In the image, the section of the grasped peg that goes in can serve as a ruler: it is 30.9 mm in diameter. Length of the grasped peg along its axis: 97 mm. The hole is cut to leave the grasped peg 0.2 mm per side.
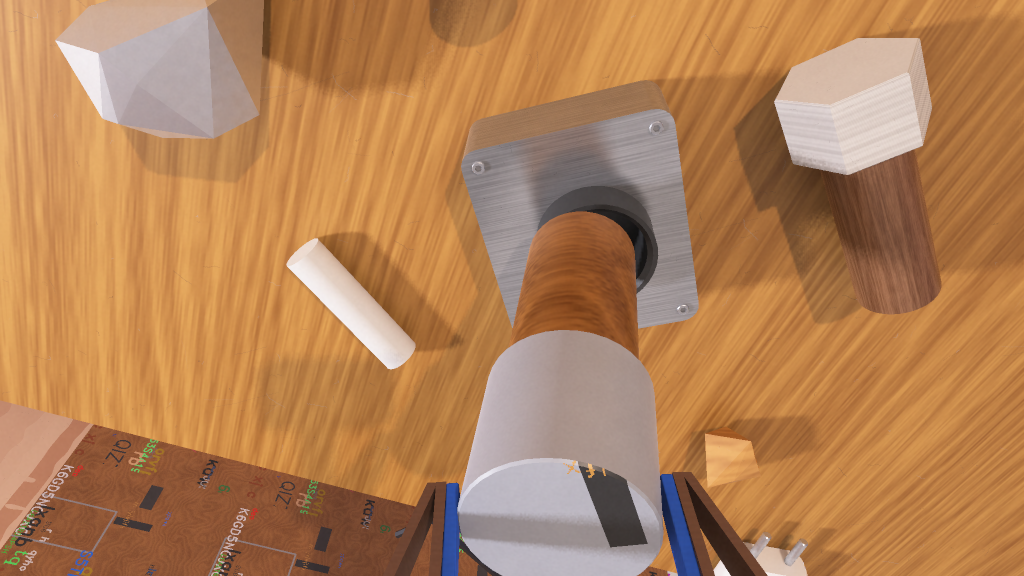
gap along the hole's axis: 7.9 mm
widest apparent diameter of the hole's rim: 102 px
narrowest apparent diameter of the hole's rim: 85 px
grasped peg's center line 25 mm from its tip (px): (577, 303)
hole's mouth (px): (596, 258)
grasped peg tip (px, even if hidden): (581, 255)
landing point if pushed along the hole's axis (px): (580, 241)
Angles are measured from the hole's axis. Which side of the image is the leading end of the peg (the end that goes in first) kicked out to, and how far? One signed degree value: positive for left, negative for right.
-5°
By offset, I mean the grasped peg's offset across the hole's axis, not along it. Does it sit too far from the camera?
No.
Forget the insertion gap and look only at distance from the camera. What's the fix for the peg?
Move it away from the camera.
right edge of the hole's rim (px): (647, 253)
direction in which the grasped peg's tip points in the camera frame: [0.13, -0.55, 0.83]
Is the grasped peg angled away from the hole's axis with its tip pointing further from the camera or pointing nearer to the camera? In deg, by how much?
1° further
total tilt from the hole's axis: 5°
